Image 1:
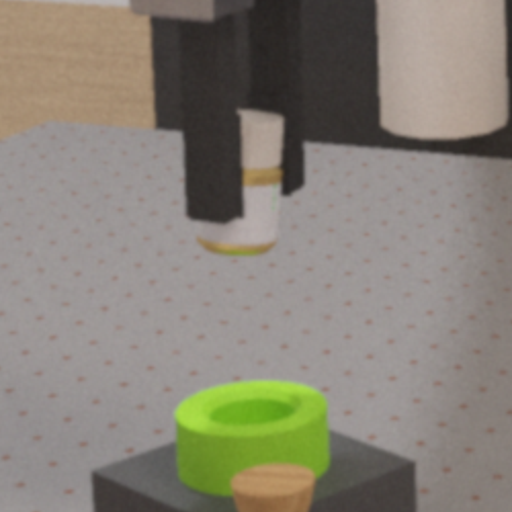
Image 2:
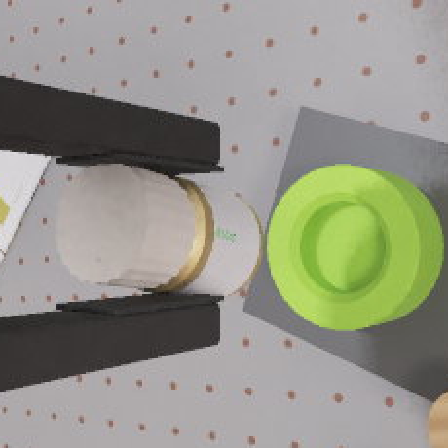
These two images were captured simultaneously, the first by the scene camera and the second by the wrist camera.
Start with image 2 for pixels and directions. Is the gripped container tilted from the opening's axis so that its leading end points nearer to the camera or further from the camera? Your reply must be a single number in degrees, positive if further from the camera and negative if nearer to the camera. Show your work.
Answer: If it were straight, the gripped container would be seen about 35° from end-on
It's seen about 33° from end-on
Its back end leans 35 - 33 = 2° nearer to the camera, so its leading end points further from the camera
Answer: 2

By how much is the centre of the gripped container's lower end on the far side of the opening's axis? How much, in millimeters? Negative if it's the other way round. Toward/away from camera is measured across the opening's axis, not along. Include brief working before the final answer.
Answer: Image 2: leading end at [222, 246], opening at [337, 247]
Image 1: leading end at [235, 249], opening at [251, 406]
Let g be the gap along the axis, d the offset away from image 2's camera, and s the offset downward in image 2
s ≈ -0.9 mm
In image 2 it looks 21.7 mm out along the axis: 0.44 g + 0.9 d + 0.01 s = 21.7
In image 1 it looks 40.7 mm out along the axis: 0.94 g + 0.19 d - 0.3 s = 40.7
Solving: g = 42.3 mm, d = 3.4 mm
Answer: 3.4

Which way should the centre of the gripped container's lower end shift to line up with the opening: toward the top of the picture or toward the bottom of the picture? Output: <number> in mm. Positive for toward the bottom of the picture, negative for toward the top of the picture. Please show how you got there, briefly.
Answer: Leading end at [222, 246], opening at [337, 247]
Gap along the axis ≈ 42.5 mm
Pushed straight in, it lands at [324, 244]
Its miss has a component of 3.9 px toward the top of the picture
Scale that way ≈ 4.18 px/mm
Offset = 3.9 / 4.18 = 0.9 mm
Answer: 0.9

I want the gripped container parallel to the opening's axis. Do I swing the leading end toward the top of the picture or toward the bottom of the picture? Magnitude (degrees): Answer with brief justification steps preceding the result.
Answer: Leading end at [222, 246]
30 mm back along its center line: [122, 225]
If it were straight, that would be at [114, 249]
The difference has a component of 23.1 px toward the top of the picture
At about 6.28 px/mm, that's 23.1 / 6.28 = 3.7 mm
Its back end leans asin(3.7 / 30) = 7° that way, so its leading end points toward the bottom of the picture
Answer: 7° up
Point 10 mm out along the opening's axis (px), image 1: [250, 370]
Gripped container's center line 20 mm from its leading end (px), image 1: [241, 173]
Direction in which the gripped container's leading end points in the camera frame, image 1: [-0.09, 0.99, 0.09]
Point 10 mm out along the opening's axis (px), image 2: [317, 248]
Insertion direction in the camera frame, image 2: [0.61, 0.00, 0.79]
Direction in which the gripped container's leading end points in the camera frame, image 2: [0.56, 0.12, 0.82]
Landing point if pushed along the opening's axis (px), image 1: [242, 404]

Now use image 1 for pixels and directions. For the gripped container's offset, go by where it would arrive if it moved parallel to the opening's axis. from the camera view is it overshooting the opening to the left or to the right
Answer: to the left
